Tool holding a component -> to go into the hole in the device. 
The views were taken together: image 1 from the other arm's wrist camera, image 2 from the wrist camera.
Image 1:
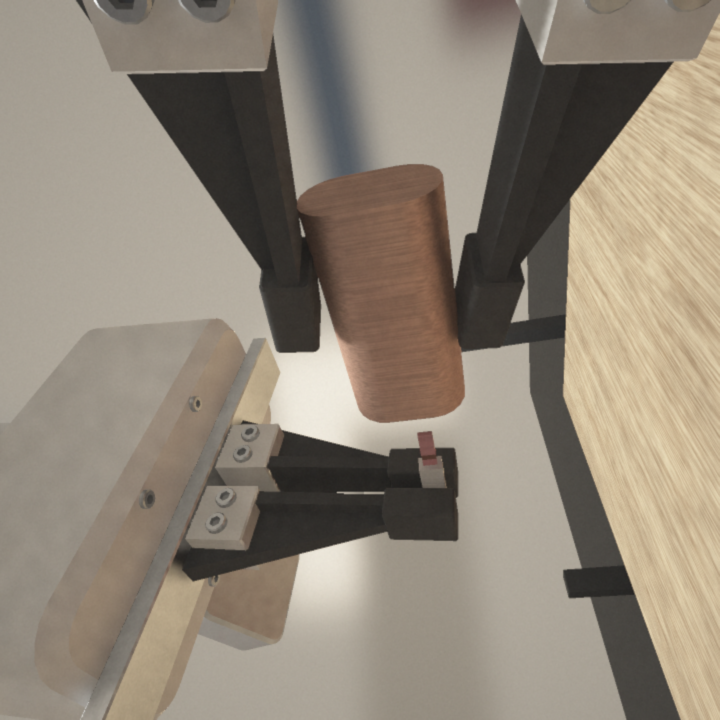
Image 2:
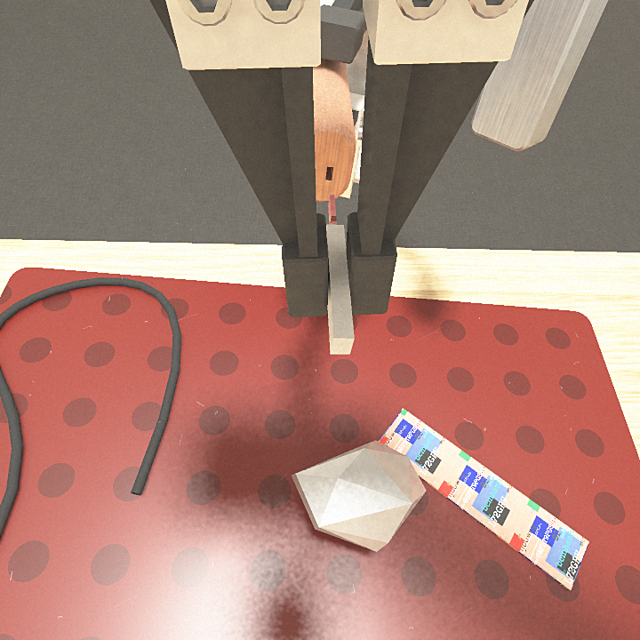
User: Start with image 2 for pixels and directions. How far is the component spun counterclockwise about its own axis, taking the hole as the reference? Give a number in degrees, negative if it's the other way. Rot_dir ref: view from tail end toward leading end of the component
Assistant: 0
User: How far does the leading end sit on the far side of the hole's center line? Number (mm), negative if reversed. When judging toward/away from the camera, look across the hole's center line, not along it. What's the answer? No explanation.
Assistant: 0.1
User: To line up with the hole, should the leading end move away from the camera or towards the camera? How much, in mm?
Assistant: 0.1 mm towards
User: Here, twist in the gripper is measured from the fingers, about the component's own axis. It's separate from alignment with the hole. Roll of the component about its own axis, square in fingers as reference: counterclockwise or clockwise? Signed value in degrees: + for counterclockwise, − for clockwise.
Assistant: -6
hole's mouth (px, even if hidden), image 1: (418, 404)
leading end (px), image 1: (424, 433)
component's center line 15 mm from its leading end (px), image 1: (431, 469)
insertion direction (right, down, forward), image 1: [-0.20, -0.73, -0.66]
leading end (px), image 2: (331, 200)
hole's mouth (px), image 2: (329, 173)
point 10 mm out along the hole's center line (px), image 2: (331, 198)
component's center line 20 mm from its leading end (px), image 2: (335, 257)
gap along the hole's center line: 10.5 mm
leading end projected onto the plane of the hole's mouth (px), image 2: (329, 173)
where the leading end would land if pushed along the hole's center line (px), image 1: (419, 404)
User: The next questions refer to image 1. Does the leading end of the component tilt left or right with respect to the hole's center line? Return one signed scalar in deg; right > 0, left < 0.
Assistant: 0
